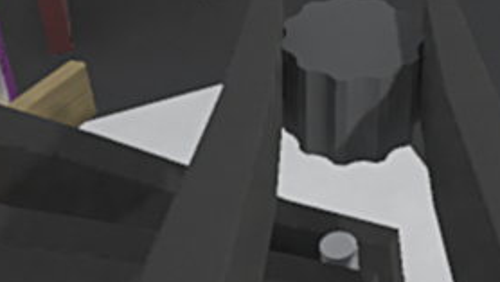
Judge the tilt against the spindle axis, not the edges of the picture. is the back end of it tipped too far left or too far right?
right

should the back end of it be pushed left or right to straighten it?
left

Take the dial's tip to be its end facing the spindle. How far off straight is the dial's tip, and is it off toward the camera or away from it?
8°, away from the camera

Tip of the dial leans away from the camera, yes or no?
Yes

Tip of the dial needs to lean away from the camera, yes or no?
No

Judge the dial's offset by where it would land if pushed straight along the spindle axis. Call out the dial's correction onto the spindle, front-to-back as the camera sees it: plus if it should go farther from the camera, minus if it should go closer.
-2.3 mm

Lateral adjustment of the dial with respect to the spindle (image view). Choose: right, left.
Left

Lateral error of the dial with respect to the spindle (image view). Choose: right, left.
Right
